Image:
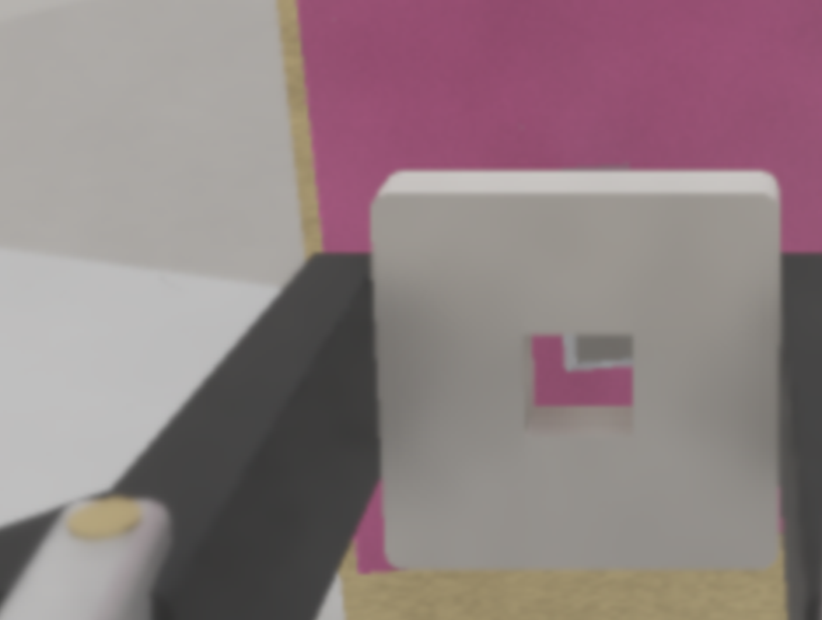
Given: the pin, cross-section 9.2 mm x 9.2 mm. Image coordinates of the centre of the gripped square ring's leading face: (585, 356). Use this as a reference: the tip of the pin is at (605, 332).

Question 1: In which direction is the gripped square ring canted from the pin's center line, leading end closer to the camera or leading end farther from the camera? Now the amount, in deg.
Farther, 1°
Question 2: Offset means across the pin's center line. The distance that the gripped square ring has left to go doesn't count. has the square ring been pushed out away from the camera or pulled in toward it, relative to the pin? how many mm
pulled in toward the camera, 2.1 mm
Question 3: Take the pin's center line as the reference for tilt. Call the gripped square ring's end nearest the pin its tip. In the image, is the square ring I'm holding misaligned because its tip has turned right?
Yes
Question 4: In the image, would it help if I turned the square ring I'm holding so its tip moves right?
No
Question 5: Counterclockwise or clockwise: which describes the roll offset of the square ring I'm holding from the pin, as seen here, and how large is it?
Clockwise, 3°.
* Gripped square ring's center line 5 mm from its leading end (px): (580, 375)
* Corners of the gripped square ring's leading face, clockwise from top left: (385, 171), (778, 171), (776, 533), (400, 533)
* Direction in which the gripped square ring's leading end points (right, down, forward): [0.00, -0.20, 0.98]
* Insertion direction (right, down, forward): [-0.09, -0.21, 0.97]
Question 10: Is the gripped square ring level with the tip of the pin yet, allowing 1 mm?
No
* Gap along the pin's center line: 11.1 mm
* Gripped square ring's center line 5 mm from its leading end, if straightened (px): (585, 376)
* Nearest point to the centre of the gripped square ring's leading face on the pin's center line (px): (607, 373)
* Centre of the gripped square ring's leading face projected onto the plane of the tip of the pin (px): (584, 316)
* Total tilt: 5°
